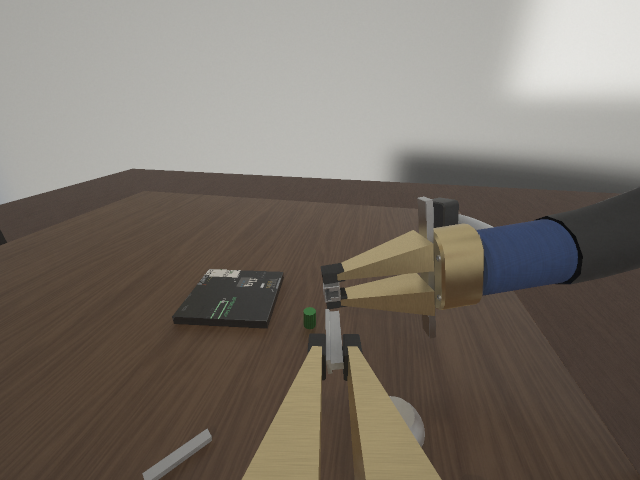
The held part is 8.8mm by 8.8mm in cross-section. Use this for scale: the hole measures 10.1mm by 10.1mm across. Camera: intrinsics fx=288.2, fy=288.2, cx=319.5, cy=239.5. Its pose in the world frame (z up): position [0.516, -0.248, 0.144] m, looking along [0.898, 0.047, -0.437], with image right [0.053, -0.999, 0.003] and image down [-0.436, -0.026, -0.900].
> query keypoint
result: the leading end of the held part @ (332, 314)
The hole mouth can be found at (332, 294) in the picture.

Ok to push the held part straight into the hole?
Yes. It's lined up and straight, so guide it straight in.
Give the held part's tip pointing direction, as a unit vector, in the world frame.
[0.99, 0.04, -0.14]
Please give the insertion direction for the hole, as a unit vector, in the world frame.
[0.99, 0.03, -0.14]
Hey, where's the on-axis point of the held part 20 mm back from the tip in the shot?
(333, 331)
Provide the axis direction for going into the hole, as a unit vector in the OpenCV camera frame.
[0.02, -0.31, 0.95]
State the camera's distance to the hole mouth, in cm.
22.9 cm
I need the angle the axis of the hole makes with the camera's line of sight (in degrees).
29
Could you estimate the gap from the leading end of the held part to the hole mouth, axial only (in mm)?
27.4
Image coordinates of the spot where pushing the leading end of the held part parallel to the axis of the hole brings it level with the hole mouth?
(332, 294)
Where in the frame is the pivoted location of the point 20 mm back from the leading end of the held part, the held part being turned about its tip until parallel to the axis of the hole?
(333, 331)
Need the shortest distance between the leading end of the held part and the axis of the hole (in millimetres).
0.1
